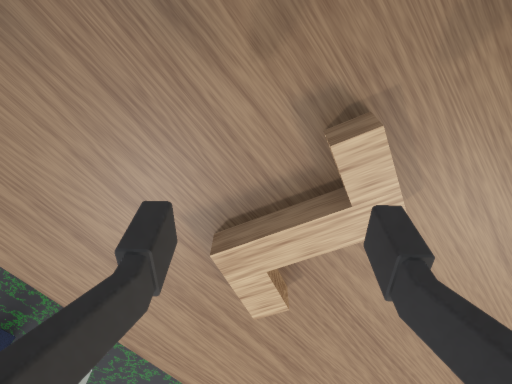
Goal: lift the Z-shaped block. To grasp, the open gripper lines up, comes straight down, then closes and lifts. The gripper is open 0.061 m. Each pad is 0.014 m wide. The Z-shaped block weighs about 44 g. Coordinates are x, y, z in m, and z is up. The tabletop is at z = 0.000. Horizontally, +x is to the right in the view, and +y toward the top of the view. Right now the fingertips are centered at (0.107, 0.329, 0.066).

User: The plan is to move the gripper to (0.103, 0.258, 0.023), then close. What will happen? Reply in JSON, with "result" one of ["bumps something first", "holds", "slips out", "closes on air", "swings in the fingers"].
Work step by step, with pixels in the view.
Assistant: Open fingertips: (202, 279) and (315, 281)
Their height above the table: 0.023 m
Way in: clear.
Between the pads: nothing. They close 0.004 m short of it.
Answer: {"result": "closes on air"}

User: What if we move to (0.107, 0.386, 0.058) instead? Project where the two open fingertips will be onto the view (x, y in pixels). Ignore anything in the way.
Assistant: (153, 20) and (398, 23)

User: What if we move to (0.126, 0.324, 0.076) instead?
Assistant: (230, 255) and (435, 259)

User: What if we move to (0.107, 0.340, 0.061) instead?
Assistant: (174, 185) and (368, 188)

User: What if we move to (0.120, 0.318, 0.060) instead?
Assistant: (220, 236) and (394, 239)
